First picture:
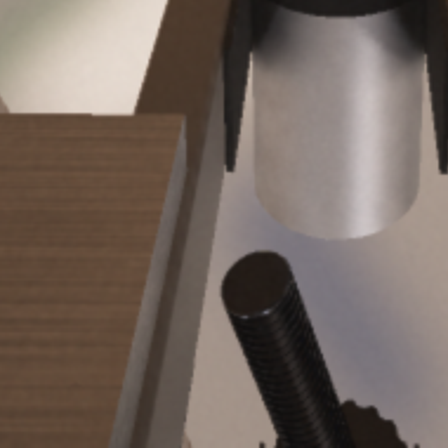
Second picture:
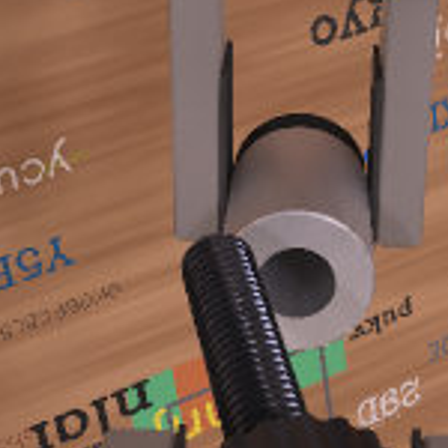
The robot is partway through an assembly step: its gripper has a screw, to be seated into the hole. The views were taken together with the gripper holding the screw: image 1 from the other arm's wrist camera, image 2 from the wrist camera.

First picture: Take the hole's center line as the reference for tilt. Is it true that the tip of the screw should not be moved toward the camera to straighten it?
Yes
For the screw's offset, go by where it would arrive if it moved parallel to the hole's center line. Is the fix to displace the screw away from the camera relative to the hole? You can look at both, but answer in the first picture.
Yes
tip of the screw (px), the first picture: (255, 280)
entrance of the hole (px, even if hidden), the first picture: (336, 180)
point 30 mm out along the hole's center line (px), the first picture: (334, 354)
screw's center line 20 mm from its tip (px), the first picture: (292, 377)
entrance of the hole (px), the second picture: (296, 283)
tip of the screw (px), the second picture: (216, 262)
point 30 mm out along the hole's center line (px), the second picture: (292, 401)
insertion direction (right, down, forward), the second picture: [-0.01, -0.42, 0.91]
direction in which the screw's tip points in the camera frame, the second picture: [-0.24, -0.54, 0.81]
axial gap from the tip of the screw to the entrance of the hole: 9.3 mm
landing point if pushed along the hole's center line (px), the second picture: (221, 231)
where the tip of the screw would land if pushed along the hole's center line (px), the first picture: (254, 222)
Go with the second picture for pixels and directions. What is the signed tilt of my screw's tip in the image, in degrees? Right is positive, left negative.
-14°
